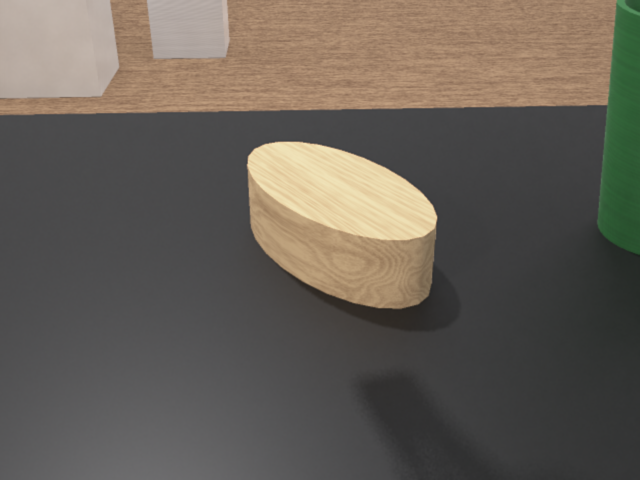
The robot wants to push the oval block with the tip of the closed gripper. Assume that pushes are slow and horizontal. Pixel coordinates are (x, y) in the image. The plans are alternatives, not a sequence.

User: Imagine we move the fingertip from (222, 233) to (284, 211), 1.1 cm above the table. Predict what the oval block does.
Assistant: It slides, and turns clockwise by about 20° (seen from above).

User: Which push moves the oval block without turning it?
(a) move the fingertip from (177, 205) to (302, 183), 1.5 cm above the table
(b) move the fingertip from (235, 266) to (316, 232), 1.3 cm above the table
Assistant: (b)

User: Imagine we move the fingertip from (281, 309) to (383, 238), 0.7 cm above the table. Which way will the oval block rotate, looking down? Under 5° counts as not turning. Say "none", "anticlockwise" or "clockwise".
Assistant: anticlockwise
